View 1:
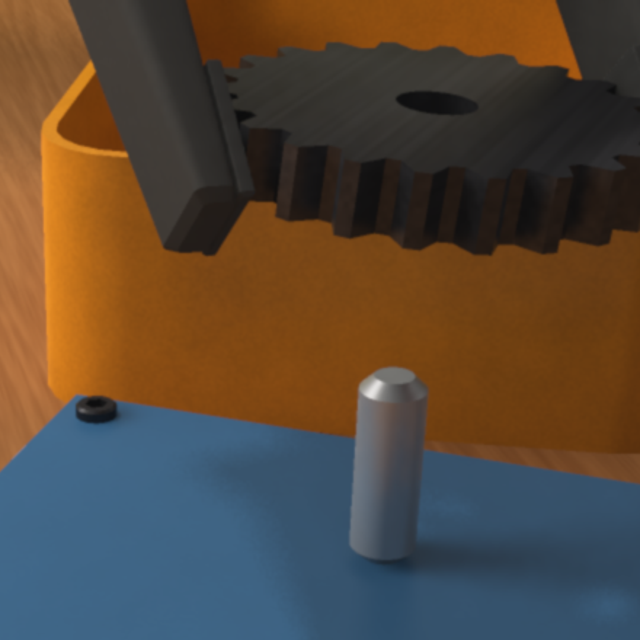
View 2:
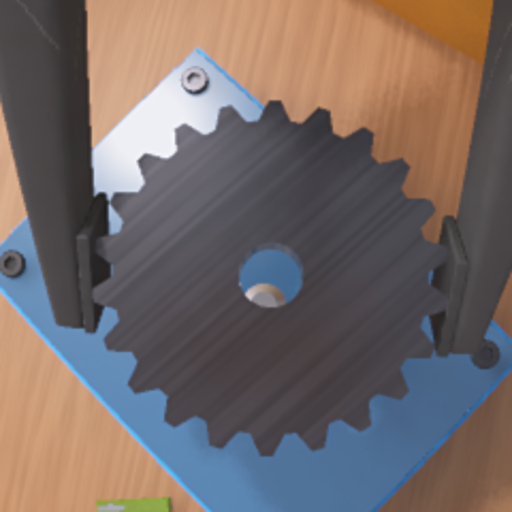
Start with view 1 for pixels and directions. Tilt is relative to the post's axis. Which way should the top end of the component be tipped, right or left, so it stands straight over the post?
It should be tipped left.

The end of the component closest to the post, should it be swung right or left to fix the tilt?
It should be swung right.

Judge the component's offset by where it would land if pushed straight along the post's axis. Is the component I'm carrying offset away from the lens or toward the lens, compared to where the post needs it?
It's offset away from the lens.

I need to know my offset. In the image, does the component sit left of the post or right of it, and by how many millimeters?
Right of it, 1.8 mm

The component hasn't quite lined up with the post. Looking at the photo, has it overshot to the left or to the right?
It has overshot to the right.
